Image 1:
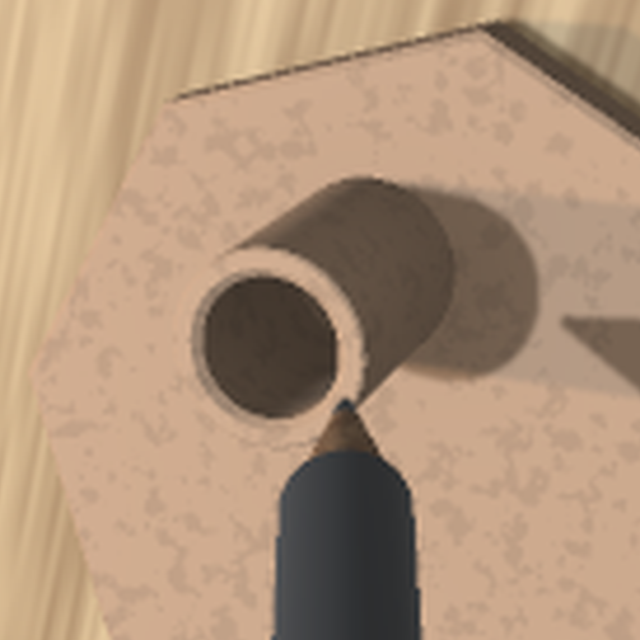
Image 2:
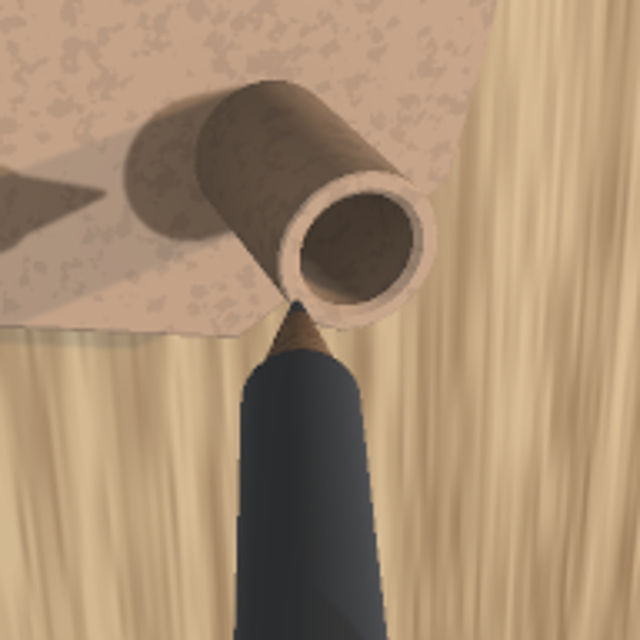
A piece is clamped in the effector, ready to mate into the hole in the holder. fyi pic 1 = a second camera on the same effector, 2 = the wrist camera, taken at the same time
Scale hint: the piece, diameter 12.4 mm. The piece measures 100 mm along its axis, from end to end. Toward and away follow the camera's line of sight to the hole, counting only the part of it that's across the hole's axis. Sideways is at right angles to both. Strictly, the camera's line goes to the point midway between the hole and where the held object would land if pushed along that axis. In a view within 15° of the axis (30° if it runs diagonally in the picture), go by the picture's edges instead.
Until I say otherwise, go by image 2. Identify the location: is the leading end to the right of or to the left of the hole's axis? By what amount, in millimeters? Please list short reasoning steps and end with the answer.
Leading end at (296, 304), hole at (360, 253)
Gap along the axis ≈ 7.5 mm
Pushed straight in, it lands at (274, 276)
Its miss has a component of 79.6 px to the left
Scale that way ≈ 8.22 px/mm
Offset = 79.6 / 8.22 = 9.7 mm
Final answer: left, 9.7 mm

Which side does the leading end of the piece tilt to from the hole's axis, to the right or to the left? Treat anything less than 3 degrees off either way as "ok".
right

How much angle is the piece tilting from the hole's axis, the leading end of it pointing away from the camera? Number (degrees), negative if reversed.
13
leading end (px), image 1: (345, 402)
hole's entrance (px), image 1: (267, 351)
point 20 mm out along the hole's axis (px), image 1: (195, 409)
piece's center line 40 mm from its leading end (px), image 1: (346, 609)
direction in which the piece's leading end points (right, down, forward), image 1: [0.00, -0.56, 0.83]
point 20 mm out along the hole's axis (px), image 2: (429, 328)
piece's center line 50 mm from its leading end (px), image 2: (307, 560)
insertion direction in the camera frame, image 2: [-0.33, -0.41, 0.85]
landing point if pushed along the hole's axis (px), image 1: (368, 380)

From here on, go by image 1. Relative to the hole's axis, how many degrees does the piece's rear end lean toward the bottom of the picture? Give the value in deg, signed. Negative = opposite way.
7

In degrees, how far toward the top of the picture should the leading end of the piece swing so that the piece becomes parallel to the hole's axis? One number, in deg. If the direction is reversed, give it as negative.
-7
